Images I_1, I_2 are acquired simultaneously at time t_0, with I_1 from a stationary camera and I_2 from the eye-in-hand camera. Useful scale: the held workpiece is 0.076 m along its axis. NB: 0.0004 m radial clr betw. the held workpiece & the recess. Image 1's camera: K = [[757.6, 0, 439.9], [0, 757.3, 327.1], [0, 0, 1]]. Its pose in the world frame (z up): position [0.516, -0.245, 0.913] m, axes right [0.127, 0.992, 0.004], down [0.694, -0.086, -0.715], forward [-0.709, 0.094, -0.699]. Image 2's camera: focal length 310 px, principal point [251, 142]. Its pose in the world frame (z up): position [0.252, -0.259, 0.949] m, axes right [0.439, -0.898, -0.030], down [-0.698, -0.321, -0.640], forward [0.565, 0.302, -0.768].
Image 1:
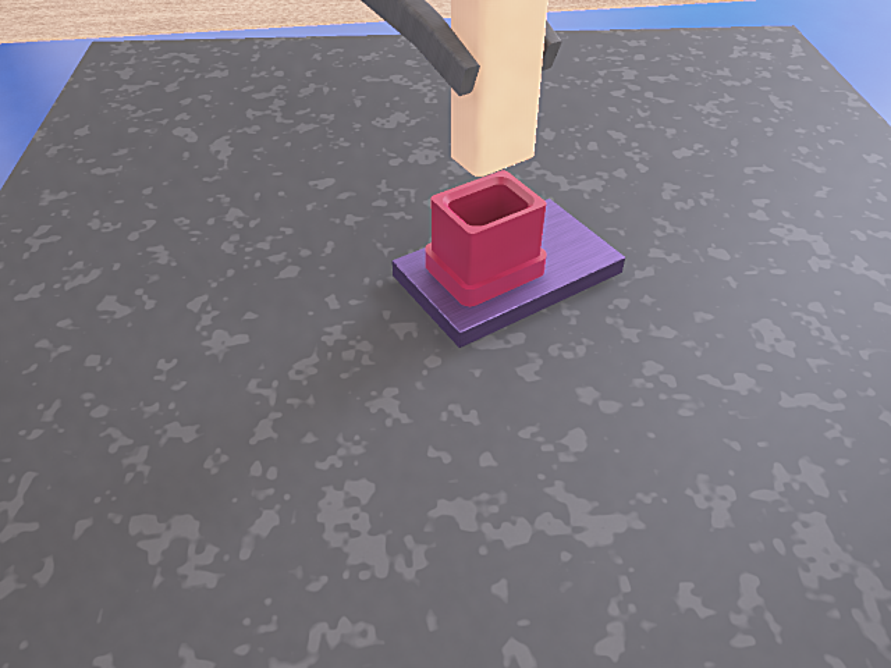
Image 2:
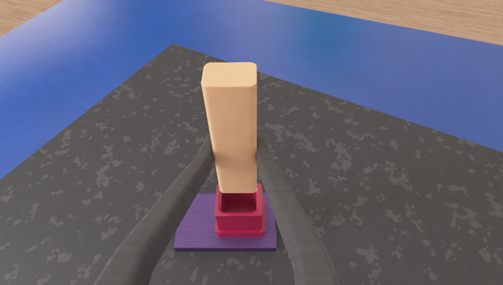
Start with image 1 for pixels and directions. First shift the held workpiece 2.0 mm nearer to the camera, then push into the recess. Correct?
No. That move goes the wrong way. Shift the held workpiece 2.0 mm further from the camera. Then slide it straight in.
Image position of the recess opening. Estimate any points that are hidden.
[488, 200]
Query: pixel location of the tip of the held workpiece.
[492, 155]
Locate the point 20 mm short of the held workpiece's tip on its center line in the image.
[495, 89]
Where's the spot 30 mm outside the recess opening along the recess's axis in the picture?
[493, 108]
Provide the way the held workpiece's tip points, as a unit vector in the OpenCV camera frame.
[0.01, 0.71, 0.71]
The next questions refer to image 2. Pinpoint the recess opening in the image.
[238, 199]
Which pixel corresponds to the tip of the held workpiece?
[238, 181]
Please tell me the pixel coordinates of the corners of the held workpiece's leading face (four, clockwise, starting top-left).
[221, 171], [256, 171], [256, 193], [219, 193]
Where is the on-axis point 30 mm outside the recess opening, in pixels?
[235, 171]
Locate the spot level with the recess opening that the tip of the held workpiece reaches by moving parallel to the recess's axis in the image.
[240, 196]
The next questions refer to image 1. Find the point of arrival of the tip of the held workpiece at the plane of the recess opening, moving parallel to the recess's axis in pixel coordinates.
[489, 204]
